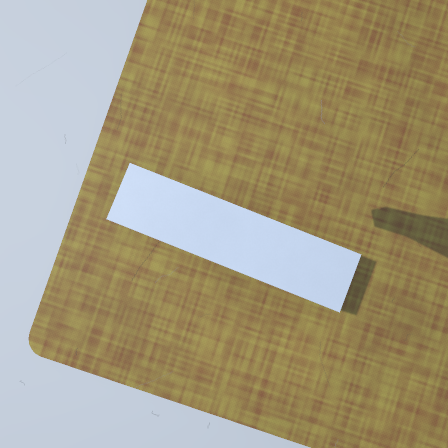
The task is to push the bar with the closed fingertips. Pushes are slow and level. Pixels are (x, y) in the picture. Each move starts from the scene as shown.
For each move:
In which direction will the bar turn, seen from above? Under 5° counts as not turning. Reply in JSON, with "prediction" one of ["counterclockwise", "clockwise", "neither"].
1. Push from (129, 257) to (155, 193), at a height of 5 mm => {"prediction": "clockwise"}
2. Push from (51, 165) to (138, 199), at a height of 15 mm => {"prediction": "neither"}
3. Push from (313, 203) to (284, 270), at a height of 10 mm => {"prediction": "clockwise"}
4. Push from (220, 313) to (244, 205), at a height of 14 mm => {"prediction": "counterclockwise"}
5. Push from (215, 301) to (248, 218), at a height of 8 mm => {"prediction": "counterclockwise"}
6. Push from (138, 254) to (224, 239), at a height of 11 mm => {"prediction": "clockwise"}
